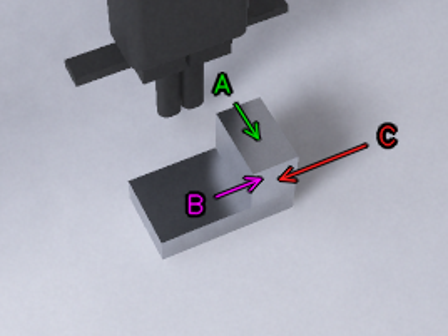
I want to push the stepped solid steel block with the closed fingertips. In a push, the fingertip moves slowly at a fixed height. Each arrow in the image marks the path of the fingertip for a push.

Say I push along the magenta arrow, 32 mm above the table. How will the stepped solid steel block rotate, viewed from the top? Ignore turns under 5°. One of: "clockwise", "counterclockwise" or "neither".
counterclockwise
